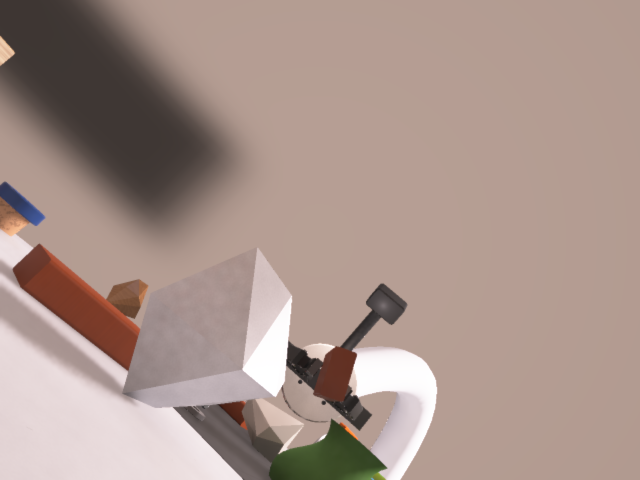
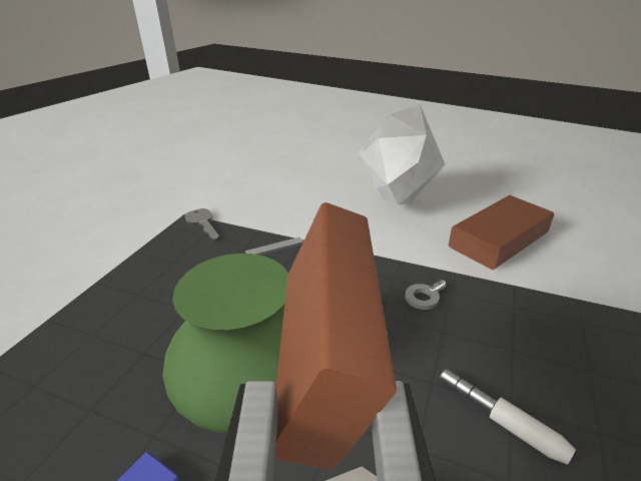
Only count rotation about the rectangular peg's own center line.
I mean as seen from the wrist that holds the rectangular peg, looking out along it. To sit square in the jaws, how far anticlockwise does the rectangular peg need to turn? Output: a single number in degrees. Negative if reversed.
23
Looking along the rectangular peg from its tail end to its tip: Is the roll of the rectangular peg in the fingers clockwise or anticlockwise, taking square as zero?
Clockwise
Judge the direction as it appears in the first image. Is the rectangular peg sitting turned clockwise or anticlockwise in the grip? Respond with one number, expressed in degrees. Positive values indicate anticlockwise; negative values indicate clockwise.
23
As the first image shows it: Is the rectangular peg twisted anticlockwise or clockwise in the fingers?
Anticlockwise
